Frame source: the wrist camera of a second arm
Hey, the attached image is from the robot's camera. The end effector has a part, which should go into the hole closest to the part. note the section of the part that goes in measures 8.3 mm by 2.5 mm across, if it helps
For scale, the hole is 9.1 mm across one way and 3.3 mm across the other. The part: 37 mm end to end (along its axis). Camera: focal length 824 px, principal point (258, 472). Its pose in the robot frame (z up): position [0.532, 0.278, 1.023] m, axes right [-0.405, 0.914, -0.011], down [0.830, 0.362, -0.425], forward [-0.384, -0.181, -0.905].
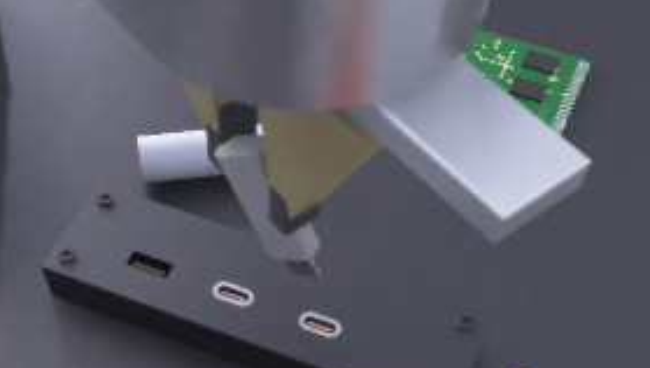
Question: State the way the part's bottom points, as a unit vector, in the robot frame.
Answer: [0.00, 0.44, -0.90]
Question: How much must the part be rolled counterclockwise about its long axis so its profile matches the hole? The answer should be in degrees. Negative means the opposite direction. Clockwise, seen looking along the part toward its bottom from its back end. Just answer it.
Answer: 5
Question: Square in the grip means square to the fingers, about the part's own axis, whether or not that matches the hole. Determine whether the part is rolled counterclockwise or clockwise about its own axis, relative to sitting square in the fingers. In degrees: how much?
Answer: counterclockwise, 26°
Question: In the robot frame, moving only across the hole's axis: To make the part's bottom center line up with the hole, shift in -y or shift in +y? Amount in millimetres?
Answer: +y, 5 mm
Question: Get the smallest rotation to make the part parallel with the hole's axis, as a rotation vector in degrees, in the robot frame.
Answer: [-26, 0, 0]
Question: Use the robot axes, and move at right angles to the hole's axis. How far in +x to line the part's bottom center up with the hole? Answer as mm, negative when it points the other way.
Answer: -1
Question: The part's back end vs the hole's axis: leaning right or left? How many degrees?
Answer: left, 25°
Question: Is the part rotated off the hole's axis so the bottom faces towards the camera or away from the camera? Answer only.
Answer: towards
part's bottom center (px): (306, 271)
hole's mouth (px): (320, 324)
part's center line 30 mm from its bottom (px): (255, 172)
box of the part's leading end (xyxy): [292, 267, 320, 276]
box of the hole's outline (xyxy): [303, 316, 336, 333]
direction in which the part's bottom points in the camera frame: [0.41, 0.54, 0.74]
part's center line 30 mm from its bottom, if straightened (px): (312, 180)
